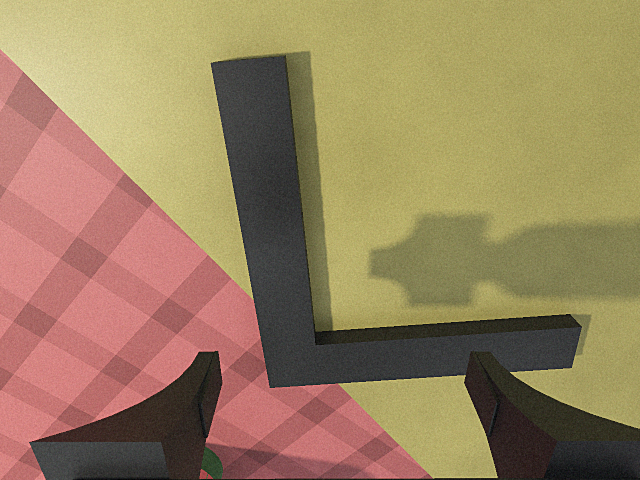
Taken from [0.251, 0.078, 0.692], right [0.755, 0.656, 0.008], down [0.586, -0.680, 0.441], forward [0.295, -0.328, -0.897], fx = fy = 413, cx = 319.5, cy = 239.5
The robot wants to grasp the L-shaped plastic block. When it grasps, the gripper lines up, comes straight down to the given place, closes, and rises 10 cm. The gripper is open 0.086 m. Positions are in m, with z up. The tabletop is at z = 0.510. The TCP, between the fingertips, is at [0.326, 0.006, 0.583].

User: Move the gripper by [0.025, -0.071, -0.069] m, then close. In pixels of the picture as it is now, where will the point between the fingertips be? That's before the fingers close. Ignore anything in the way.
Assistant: [285, 373]

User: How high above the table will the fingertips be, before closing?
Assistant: 0.003 m

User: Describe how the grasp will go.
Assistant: A finger hits the L-shaped plastic block on the way in.
